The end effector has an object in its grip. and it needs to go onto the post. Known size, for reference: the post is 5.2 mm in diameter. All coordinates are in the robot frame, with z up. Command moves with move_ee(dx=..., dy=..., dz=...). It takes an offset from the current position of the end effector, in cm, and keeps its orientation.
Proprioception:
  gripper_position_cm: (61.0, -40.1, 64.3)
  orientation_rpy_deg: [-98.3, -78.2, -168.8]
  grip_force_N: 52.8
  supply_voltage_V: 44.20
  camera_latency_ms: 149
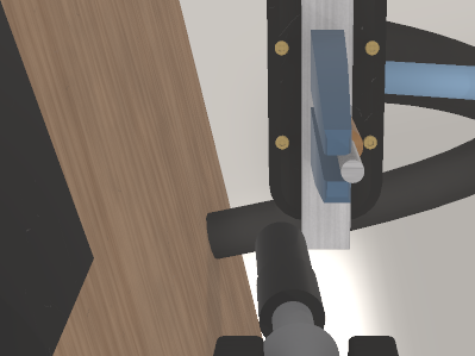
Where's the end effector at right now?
(61.0, -40.1, 64.3)
